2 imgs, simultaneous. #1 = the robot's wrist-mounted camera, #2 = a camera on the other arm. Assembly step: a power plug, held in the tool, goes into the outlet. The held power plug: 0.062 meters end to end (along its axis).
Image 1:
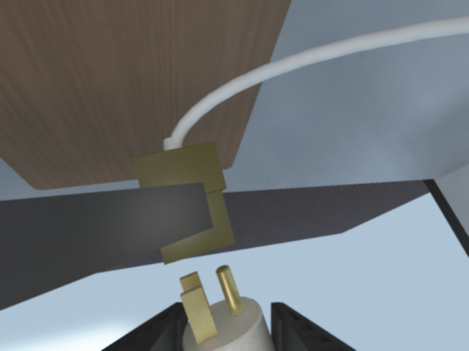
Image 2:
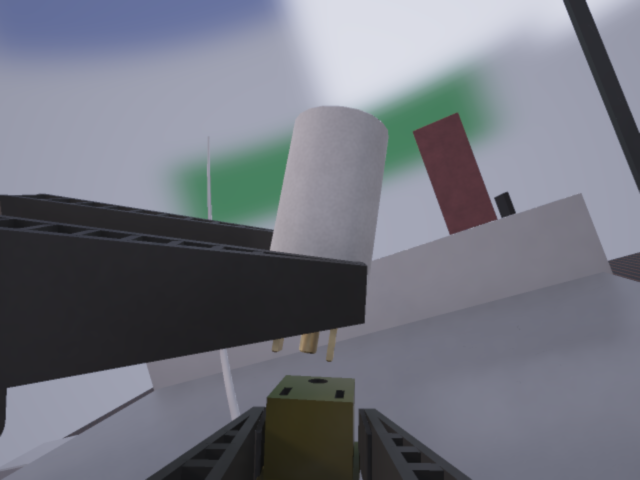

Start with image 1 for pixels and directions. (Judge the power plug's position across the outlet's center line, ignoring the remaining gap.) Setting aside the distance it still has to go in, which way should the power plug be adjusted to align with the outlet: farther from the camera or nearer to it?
Farther
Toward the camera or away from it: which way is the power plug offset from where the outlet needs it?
Toward
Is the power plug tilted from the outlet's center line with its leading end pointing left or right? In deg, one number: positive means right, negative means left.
-5
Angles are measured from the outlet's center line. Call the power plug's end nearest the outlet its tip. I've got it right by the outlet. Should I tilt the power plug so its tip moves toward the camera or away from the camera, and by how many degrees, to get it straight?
Tip away from the camera, 8°
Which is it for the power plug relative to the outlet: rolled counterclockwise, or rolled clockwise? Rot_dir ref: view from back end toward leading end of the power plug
counterclockwise
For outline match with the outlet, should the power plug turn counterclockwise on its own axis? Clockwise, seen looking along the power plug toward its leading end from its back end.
no
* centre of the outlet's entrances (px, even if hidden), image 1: [198, 250]
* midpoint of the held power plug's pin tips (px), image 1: [204, 275]
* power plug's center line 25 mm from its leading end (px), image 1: [230, 346]
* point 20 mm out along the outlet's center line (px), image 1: [213, 311]
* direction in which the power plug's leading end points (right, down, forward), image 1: [-0.32, -0.94, -0.06]
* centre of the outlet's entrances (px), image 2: [315, 386]
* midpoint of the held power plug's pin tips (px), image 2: [305, 354]
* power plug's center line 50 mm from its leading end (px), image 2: [335, 169]
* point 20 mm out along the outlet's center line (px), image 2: [317, 304]
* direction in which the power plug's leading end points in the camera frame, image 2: [-0.16, 0.96, -0.21]
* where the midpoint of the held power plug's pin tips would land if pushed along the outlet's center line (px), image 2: [304, 386]
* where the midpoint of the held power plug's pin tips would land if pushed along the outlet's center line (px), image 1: [198, 251]
